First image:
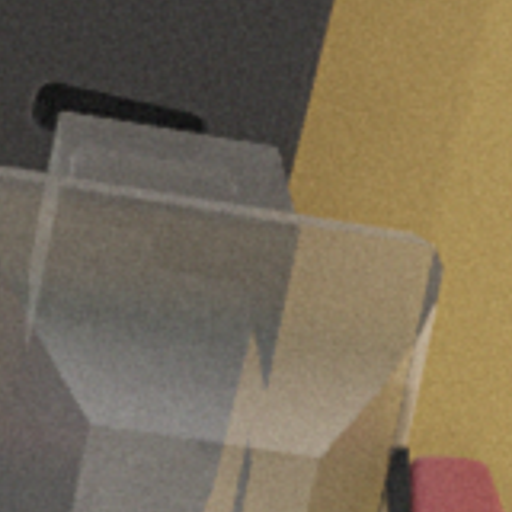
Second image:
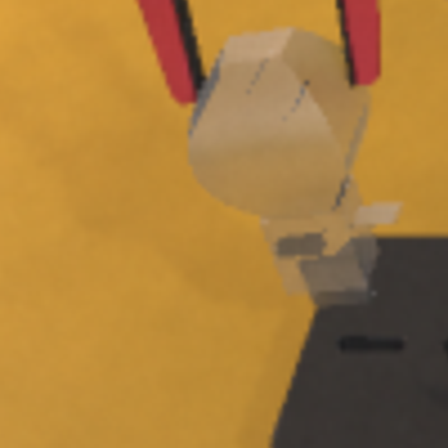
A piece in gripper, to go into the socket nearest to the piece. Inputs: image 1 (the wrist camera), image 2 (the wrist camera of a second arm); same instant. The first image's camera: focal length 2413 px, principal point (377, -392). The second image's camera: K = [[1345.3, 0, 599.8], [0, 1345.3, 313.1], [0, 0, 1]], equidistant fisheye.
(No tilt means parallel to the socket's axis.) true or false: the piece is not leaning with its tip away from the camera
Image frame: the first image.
true
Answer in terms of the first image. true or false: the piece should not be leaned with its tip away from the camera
false
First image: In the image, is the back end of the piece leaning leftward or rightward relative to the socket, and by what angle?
Rightward, 4°
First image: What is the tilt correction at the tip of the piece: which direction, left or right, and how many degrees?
Right, 4°
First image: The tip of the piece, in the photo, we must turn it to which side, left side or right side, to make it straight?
right
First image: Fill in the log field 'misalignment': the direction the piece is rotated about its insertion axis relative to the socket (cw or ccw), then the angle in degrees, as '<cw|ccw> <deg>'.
ccw 2
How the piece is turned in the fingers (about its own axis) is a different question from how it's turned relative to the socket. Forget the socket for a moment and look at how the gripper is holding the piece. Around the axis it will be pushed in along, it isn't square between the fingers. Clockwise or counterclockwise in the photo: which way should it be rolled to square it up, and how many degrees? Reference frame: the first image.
counterclockwise, 10 degrees
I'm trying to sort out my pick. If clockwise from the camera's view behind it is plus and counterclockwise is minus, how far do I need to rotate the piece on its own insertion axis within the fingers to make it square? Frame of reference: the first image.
-10°
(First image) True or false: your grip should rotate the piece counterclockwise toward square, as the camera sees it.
True
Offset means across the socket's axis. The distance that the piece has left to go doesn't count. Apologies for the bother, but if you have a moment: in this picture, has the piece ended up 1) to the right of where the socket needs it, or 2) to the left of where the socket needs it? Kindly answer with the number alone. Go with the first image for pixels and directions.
1
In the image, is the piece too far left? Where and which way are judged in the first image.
No
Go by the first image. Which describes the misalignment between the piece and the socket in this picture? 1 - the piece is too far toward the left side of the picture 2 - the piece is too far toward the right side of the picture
2
